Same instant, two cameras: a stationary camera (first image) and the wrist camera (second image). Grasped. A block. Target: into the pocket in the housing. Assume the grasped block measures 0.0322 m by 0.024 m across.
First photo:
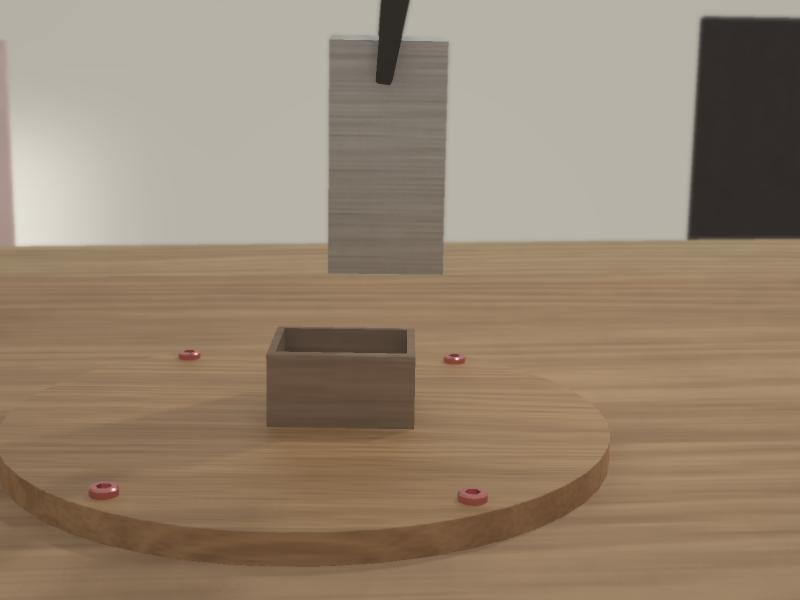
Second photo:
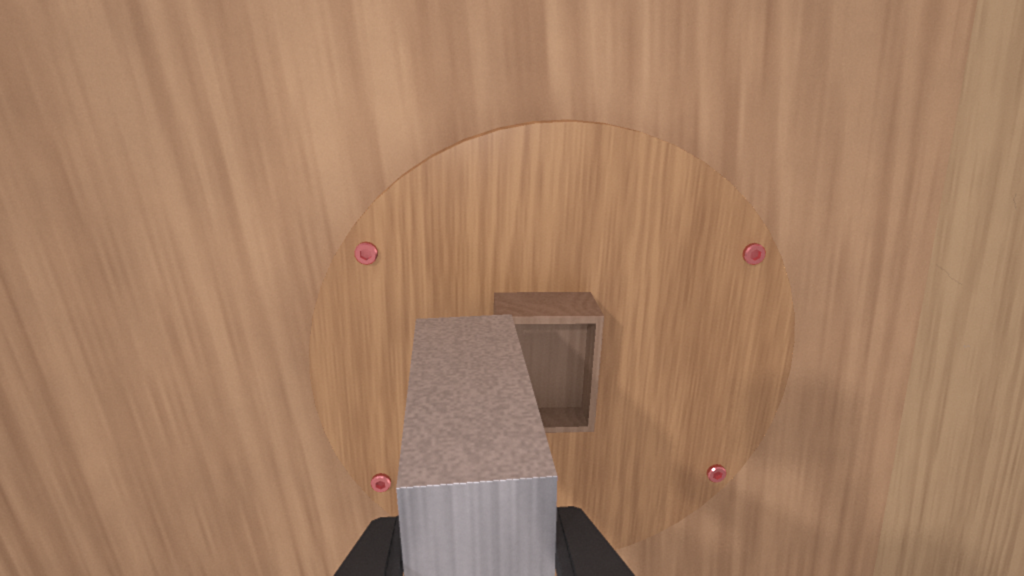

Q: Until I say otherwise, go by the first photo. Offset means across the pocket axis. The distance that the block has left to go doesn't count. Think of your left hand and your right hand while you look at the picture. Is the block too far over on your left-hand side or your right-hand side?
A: It's too far over on the right-hand side.

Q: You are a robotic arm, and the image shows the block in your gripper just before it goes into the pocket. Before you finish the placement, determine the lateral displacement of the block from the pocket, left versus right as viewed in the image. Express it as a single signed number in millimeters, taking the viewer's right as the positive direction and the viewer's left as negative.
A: +11 mm

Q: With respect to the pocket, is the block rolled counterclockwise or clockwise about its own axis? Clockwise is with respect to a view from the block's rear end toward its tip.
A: counterclockwise

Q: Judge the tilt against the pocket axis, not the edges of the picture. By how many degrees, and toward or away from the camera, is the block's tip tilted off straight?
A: 2 degrees, away from the camera.

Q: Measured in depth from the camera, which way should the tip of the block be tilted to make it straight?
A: Toward the camera

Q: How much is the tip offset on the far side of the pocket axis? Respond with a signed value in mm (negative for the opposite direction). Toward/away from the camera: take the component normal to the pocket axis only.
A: 24
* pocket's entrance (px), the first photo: (343,340)
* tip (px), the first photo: (384,264)
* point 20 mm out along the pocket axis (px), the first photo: (344,268)
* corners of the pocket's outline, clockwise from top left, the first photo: (284,328), (406,329), (406,353), (275,351)
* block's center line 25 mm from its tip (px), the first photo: (386,178)
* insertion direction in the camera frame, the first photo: [-0.01, 0.98, 0.21]
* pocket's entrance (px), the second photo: (548,377)
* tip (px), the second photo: (466,373)
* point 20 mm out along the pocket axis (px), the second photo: (557,414)
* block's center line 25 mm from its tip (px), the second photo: (470,426)
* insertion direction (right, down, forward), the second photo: [-0.07, -0.34, 0.94]
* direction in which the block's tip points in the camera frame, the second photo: [-0.11, -0.34, 0.93]
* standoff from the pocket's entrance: 17 mm
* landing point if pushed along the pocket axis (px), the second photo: (466,345)
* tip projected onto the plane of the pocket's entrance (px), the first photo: (384,320)
